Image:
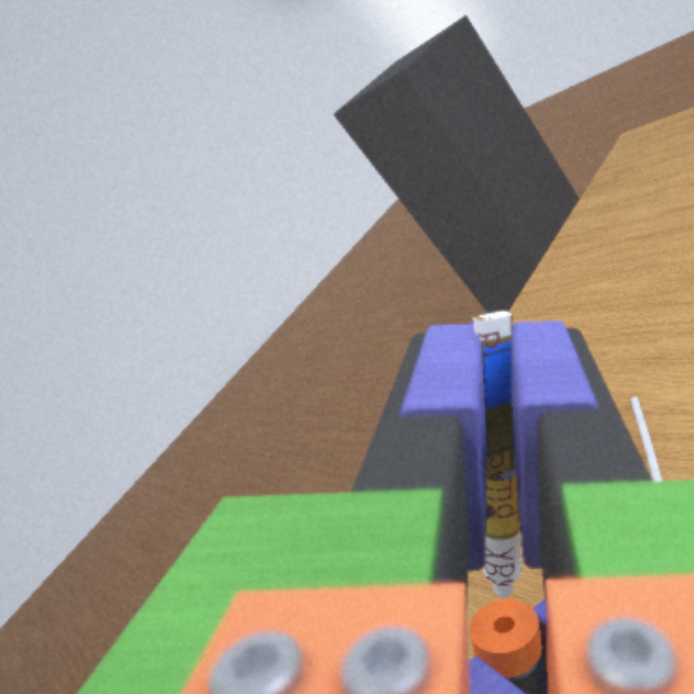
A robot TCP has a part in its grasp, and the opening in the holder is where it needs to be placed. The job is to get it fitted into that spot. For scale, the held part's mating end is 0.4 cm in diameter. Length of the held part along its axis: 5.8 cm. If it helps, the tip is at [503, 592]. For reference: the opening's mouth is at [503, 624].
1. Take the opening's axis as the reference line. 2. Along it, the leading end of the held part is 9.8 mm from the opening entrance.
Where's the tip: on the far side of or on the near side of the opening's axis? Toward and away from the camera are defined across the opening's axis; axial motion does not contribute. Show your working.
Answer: Tip at [503, 592], opening at [503, 624]
Gap along the axis ≈ 9.8 mm
Pushed straight in, it lands at [509, 632]
Its miss has a component of 8.7 px to the near side
Scale that way ≈ 3.72 px/mm
Offset = 8.7 / 3.72 = 2.3 mm
Answer: Near side
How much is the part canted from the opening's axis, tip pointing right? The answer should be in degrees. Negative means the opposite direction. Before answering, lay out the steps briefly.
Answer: Tip at [503, 592]
50 mm back along its center line: [494, 358]
If it were straight, that would be at [468, 360]
The difference has a component of 26.4 px right
At about 5.54 px/mm, that's 26.4 / 5.54 = 4.8 mm
Its back end leans asin(4.8 / 50) = 6° that way, so its tip points left
Answer: -6
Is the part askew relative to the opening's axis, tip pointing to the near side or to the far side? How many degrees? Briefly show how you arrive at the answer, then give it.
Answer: Tip at [503, 592]
50 mm back along its center line: [494, 358]
If it were straight, that would be at [468, 360]
The difference has a component of 1.4 px to the near side
At about 1.89 px/mm, that's 1.4 / 1.89 = 0.7 mm
Its back end leans asin(0.7 / 50) = 1° that way, so its tip points to the far side
Answer: Far side, 1 degree
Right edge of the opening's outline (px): [514, 622]
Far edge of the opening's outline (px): [502, 616]
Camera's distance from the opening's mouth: 14.3 cm
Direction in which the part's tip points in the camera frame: [0.04, 0.97, 0.26]
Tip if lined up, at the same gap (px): [497, 585]
